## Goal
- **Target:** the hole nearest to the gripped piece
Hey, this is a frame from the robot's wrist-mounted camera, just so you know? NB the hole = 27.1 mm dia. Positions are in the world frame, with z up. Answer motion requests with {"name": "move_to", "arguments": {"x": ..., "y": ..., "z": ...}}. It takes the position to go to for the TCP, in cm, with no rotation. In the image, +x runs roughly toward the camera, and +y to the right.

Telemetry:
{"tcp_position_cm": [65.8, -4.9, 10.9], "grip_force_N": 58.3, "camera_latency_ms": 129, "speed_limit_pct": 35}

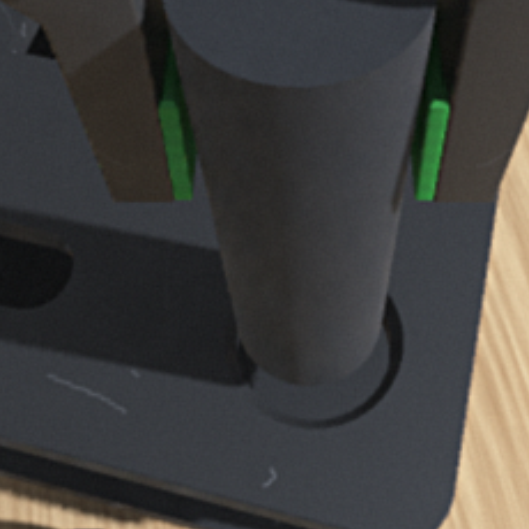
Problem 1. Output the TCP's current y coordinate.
-4.9

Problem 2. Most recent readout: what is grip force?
58.3 N

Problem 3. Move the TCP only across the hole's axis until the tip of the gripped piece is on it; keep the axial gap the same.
{"name": "move_to", "arguments": {"x": 65.9, "y": -4.8, "z": 10.9}}
